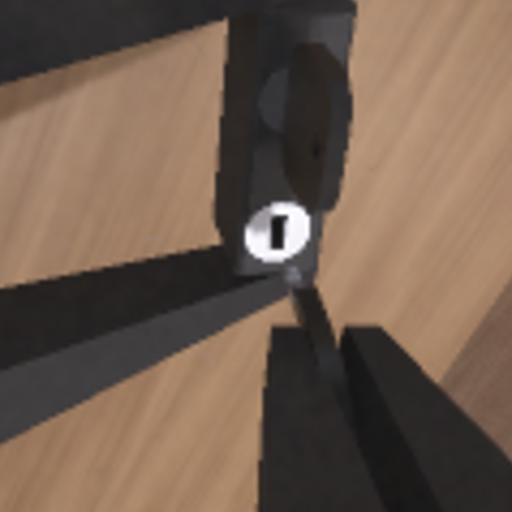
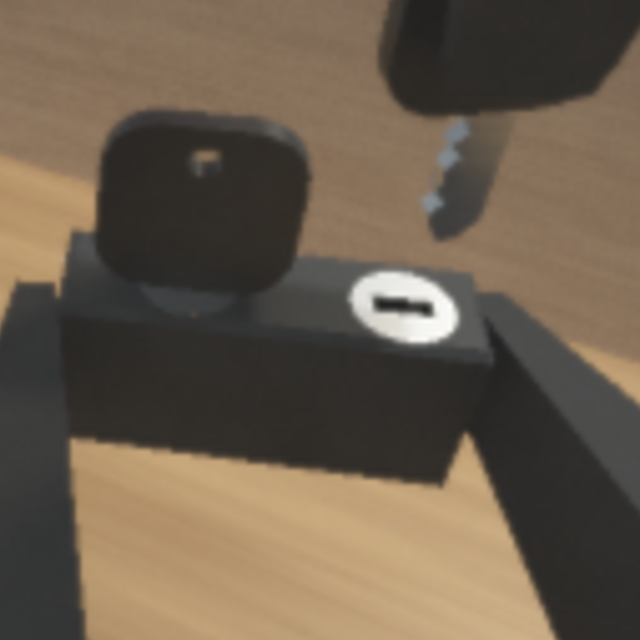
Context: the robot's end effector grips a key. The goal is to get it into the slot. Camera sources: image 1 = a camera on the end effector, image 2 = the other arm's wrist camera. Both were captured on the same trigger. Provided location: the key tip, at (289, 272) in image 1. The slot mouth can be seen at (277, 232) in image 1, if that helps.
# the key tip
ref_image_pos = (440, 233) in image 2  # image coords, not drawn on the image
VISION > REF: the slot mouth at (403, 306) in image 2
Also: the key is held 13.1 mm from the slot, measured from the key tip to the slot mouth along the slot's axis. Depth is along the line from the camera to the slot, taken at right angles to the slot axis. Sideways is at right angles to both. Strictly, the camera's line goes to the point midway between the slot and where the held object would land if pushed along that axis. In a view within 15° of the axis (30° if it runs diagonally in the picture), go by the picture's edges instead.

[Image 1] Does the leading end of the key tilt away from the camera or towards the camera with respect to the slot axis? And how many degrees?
Away, 3°
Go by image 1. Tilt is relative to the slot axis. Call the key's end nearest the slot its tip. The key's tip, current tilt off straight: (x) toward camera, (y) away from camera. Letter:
y
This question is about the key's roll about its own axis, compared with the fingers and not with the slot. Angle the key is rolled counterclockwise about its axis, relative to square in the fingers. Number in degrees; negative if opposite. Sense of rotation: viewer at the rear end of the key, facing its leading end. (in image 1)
15
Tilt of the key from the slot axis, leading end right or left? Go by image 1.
Right
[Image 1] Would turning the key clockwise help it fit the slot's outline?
Yes.
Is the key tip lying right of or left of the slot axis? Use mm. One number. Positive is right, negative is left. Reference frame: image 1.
-1.3
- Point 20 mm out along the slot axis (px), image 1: (304, 286)
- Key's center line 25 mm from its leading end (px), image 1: (316, 348)
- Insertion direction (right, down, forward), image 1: [-0.08, -0.57, 0.82]
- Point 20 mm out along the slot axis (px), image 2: (442, 183)
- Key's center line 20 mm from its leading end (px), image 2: (484, 102)
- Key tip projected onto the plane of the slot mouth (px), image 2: (414, 311)
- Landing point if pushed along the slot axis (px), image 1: (273, 238)
